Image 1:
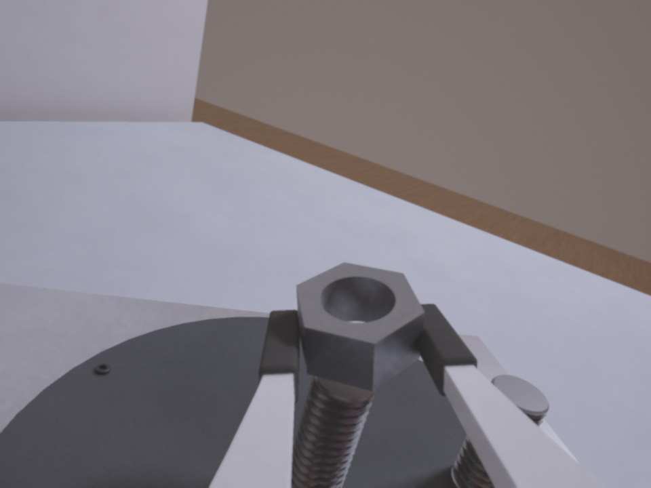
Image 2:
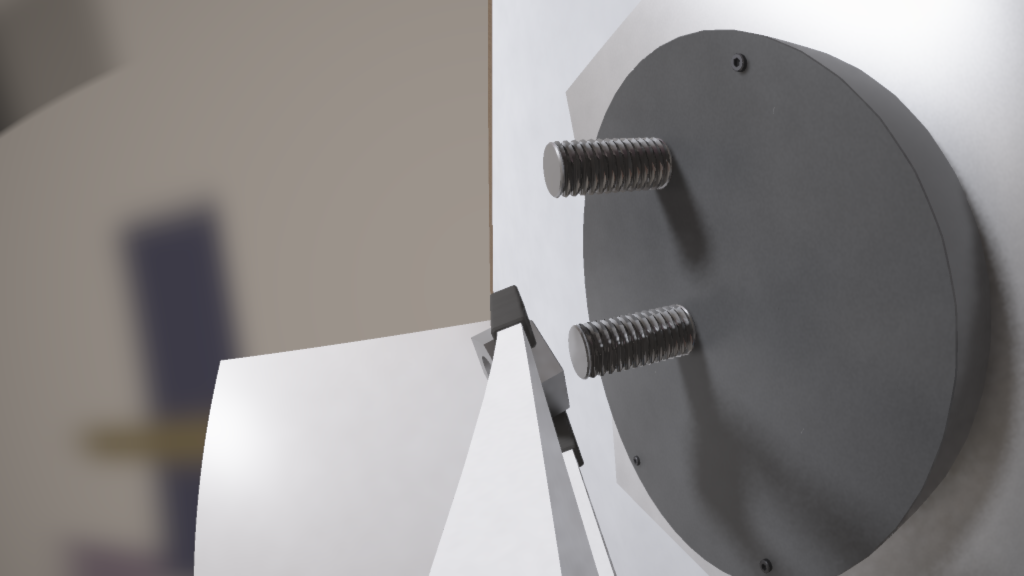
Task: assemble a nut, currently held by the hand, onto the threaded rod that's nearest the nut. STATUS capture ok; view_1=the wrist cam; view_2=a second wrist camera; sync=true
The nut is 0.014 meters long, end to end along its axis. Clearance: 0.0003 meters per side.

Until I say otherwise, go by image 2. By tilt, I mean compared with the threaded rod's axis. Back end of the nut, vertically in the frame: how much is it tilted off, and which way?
17°, down
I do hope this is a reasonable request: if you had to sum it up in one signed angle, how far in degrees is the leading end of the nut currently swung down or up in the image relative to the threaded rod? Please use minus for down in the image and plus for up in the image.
+17°
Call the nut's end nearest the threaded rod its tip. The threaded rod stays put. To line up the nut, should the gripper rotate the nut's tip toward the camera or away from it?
Rotate the tip 2° toward the camera.
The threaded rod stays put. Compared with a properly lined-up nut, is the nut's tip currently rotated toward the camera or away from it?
The tip is rotated 2° away from the camera.
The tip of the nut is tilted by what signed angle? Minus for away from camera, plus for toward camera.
-2°
